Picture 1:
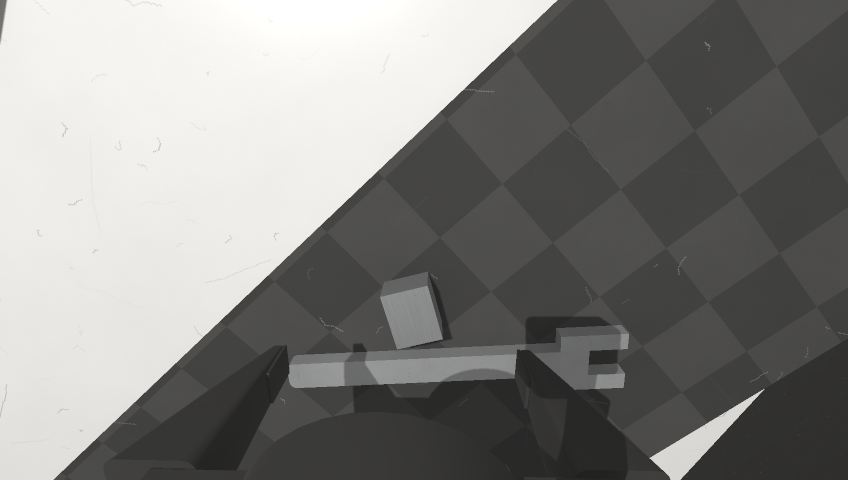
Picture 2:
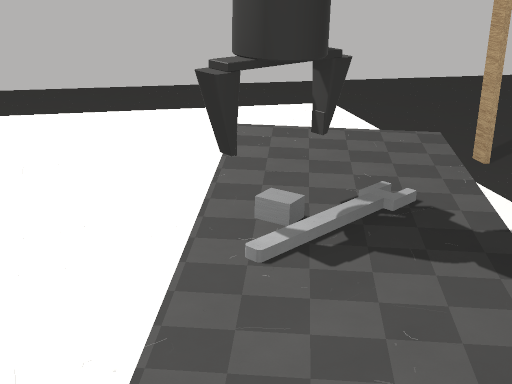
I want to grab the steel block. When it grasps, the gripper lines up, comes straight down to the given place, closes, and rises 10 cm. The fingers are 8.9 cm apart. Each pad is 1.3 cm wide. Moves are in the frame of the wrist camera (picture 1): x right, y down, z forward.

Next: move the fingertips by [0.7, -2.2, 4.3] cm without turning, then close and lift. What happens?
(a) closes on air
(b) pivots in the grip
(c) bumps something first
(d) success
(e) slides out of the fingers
d

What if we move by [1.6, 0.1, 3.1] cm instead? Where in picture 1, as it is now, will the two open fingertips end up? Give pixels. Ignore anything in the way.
[344, 341] and [533, 345]

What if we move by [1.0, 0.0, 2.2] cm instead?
[328, 344] and [527, 347]
